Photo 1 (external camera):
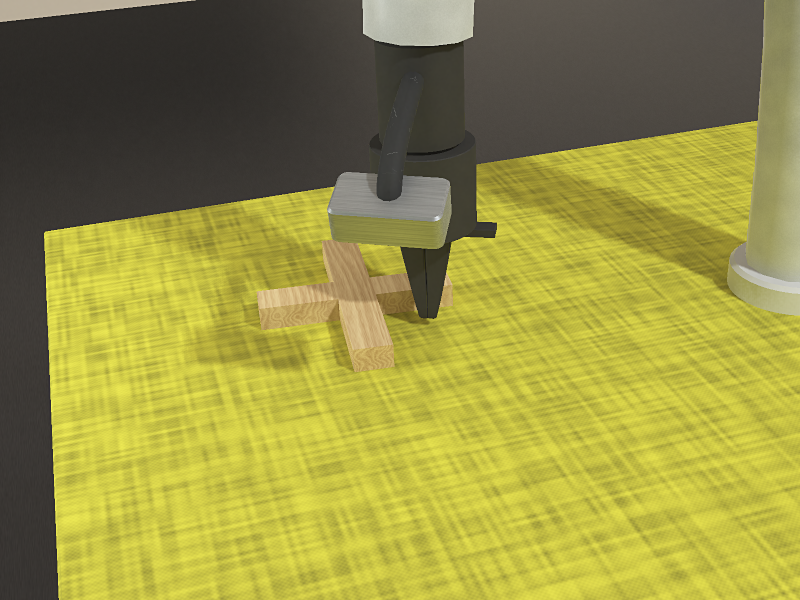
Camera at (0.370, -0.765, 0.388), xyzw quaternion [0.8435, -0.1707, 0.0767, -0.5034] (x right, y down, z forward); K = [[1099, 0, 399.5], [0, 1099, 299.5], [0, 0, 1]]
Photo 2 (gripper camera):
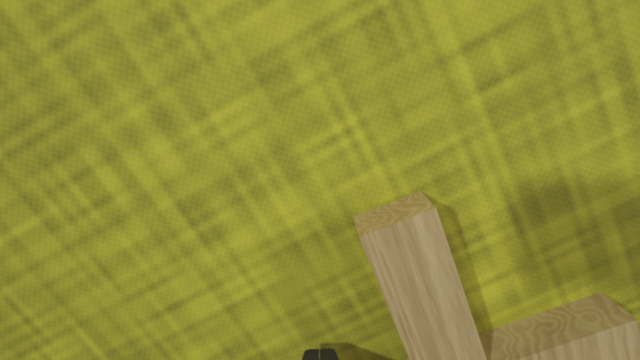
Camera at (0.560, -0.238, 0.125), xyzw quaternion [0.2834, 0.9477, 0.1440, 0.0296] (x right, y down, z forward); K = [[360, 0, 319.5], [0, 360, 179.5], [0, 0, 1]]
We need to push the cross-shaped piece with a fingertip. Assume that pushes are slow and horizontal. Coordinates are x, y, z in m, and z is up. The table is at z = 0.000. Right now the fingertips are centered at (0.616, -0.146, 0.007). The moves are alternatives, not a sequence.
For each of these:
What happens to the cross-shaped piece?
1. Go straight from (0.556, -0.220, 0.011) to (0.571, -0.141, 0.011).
It slides along with almost no turn.
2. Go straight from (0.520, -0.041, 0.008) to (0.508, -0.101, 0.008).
It slides, and turns counterclockwise by about 20° (seen from above).
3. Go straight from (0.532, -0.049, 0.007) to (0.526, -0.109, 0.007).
It slides, and turns counterclockwise by about 20° (seen from above).
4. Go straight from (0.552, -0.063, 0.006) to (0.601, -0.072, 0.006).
It slides, and turns clockwise by about 25° (seen from above).
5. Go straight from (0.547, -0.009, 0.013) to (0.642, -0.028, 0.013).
It slides, and turns clockwise by about 30° (seen from above).
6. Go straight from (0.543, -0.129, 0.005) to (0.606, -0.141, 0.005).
It slides, and turns counterclockwise by about 35° (seen from above).
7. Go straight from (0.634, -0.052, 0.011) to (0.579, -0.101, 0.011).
It slides along with almost no turn.
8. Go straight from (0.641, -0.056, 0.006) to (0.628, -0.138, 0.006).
It slides, and turns clockwise by about 25° (seen from above).
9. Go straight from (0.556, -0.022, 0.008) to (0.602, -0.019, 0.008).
It slides, and turns clockwise by about 15° (seen from above).
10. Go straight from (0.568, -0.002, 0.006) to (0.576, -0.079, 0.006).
It slides, and turns clockwise by about 10° (seen from above).
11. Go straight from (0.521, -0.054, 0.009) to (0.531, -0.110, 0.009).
It slides, and turns counterclockwise by about 25° (seen from above).
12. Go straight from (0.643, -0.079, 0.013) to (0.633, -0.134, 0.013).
It slides, and turns clockwise by about 25° (seen from above).
